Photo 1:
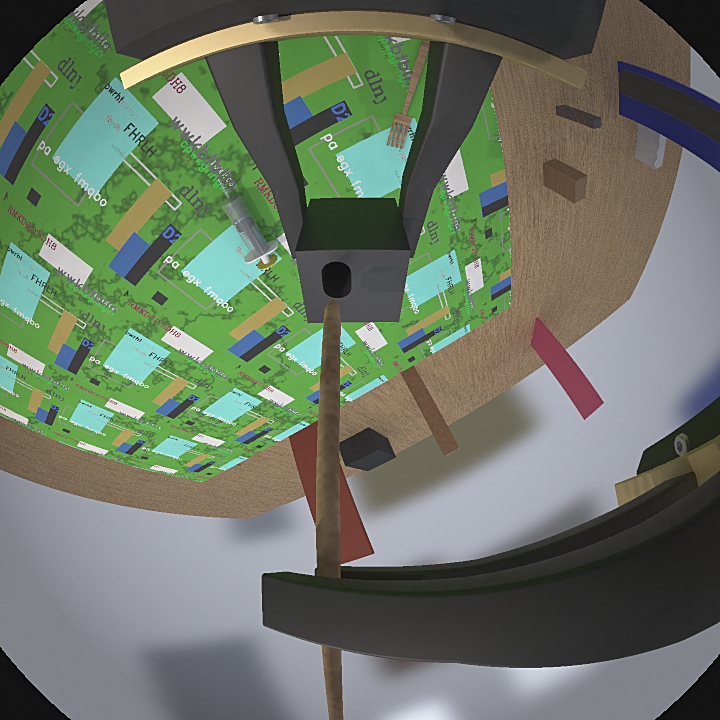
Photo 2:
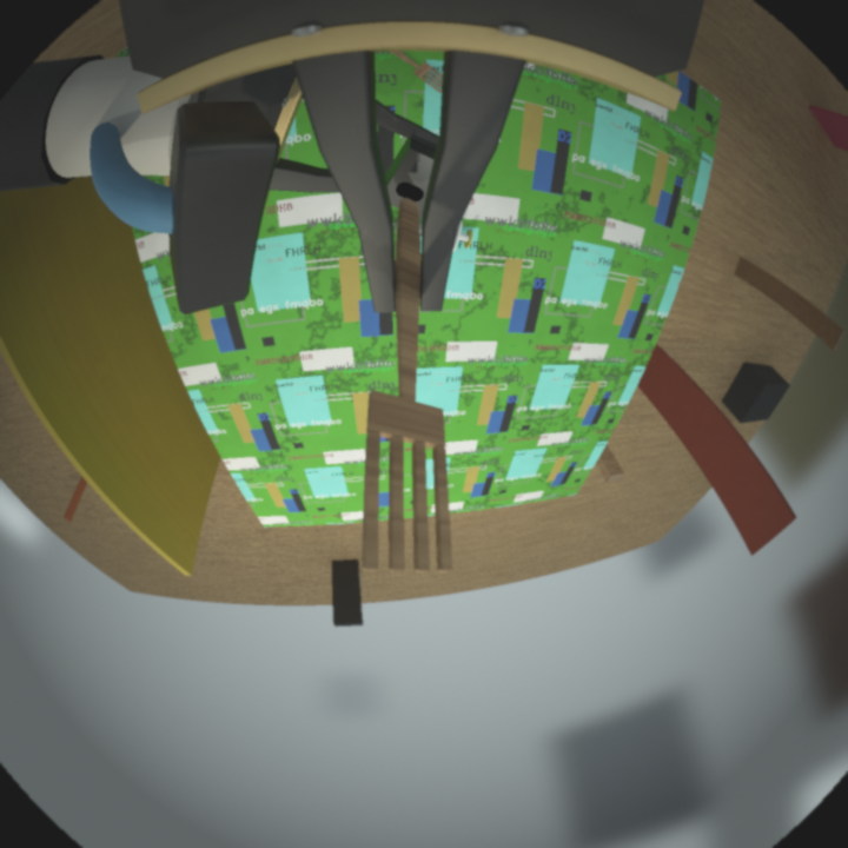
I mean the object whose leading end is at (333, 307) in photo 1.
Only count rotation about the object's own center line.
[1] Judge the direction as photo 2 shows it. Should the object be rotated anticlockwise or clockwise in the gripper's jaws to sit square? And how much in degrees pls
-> Anticlockwise, 28°
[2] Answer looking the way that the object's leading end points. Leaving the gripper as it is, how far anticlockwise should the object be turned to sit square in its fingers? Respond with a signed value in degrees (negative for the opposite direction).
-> 28
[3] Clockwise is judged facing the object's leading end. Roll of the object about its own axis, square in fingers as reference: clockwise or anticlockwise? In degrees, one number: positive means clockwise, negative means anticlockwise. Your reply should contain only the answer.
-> -28
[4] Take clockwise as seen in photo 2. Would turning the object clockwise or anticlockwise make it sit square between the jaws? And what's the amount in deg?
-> Anticlockwise, 28°
